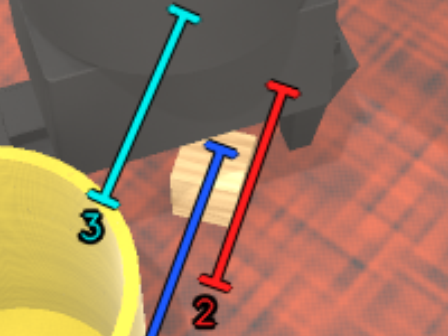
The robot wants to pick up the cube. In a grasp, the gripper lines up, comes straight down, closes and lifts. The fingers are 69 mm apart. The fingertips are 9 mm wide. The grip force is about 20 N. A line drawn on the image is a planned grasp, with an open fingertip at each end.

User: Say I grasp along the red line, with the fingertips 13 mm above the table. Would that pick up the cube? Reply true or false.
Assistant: true
